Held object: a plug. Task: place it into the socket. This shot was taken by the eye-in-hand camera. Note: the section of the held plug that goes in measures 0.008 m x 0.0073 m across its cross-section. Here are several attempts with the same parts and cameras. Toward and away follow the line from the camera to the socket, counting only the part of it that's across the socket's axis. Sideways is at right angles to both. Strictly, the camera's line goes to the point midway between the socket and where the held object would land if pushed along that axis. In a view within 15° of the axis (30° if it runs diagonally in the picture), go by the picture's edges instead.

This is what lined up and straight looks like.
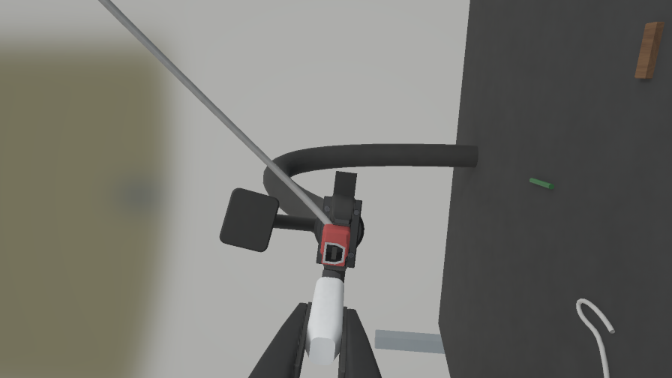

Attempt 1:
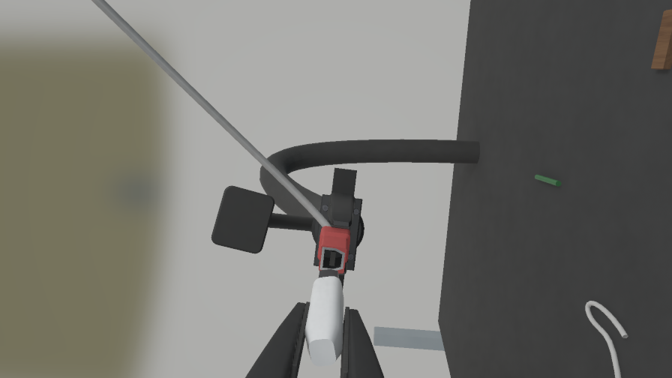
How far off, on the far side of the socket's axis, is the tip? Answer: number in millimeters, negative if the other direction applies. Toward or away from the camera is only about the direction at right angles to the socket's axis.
3.7

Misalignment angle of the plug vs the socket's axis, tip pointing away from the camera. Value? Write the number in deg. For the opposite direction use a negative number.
-1

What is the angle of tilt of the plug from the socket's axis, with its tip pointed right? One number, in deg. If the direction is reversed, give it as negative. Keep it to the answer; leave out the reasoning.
0

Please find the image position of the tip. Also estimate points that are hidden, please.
(330, 278)

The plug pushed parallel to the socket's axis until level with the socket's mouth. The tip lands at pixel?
(331, 267)

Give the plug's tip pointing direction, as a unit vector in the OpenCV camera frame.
[0.03, -0.24, 0.97]

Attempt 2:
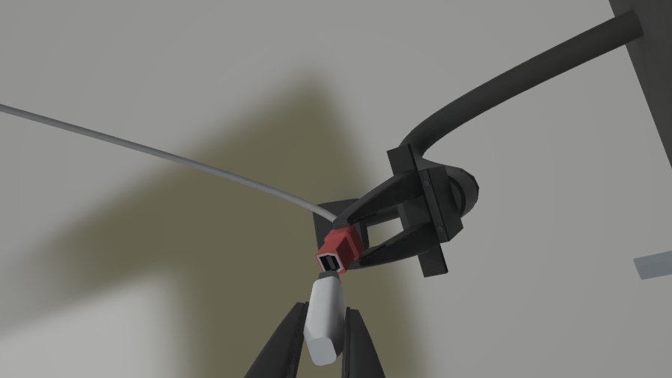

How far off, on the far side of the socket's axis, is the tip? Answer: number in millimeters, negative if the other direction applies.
-3.8

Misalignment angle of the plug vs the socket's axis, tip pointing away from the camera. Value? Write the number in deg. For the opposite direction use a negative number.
17

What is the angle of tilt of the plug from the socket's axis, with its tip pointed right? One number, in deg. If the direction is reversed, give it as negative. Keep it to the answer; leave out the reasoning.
-11

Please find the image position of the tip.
(330, 279)

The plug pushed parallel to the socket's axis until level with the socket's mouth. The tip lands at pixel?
(341, 263)

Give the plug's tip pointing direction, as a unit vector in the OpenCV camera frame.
[0.04, -0.22, 0.97]

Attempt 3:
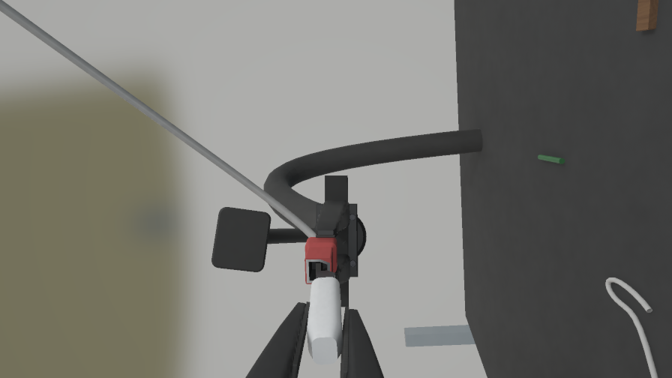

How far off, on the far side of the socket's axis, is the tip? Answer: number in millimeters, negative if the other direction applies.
1.1

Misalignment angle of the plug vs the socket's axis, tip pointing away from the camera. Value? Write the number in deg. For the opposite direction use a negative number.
1

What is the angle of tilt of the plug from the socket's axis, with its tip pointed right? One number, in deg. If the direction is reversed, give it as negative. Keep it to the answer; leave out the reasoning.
-3

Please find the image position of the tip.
(326, 279)

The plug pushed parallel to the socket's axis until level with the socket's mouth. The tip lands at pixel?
(326, 275)

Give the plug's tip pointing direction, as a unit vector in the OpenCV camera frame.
[-0.01, -0.22, 0.98]
